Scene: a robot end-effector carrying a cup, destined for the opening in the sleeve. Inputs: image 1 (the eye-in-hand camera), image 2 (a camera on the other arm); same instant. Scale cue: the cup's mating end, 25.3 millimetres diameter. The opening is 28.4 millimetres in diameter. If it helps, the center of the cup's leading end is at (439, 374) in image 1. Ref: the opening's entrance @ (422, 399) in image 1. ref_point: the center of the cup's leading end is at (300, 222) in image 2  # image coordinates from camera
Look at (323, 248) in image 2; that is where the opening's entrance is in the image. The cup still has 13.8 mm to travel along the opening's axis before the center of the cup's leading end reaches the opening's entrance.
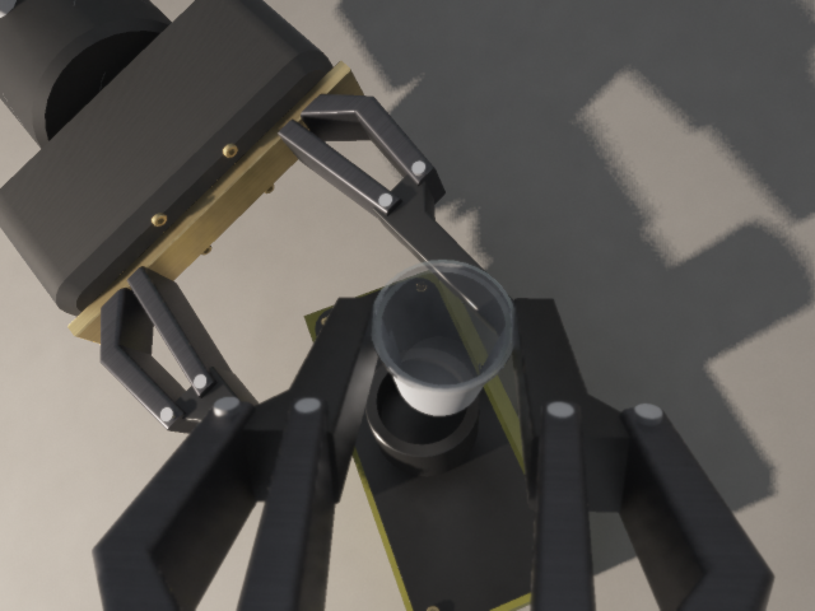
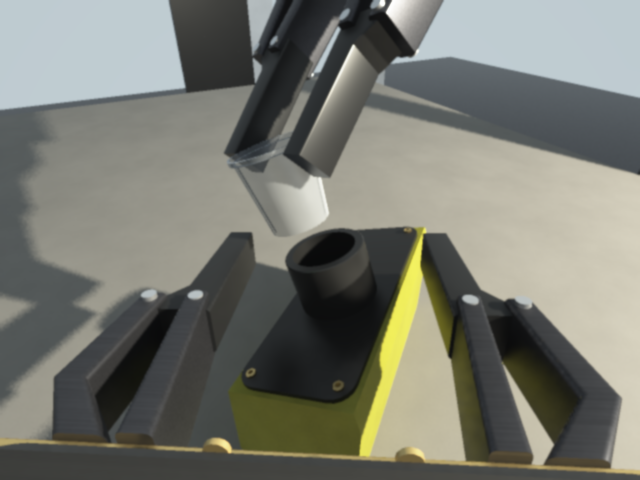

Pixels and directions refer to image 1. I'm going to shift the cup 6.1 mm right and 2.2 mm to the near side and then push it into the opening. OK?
No. That move goes the wrong way. Swing the cup's rear end 4° left, pivoting on its leading end. Move the cup 6.1 mm left and 2.2 mm to the near side. Then guide it straight in.
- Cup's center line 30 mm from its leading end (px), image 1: (443, 330)
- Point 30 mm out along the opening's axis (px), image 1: (415, 362)
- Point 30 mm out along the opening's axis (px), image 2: (302, 185)
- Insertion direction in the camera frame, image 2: [0.29, 0.85, 0.44]
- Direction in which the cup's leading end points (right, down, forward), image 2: [0.33, 0.86, 0.39]
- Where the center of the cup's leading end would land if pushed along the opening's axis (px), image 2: (310, 249)
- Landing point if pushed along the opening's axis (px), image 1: (440, 390)

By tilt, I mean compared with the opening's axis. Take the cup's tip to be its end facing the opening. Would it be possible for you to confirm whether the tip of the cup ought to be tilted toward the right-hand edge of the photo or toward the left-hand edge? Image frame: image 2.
It ought to be tilted toward the left-hand edge.

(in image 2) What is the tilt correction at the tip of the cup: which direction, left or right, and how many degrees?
Left, 2°
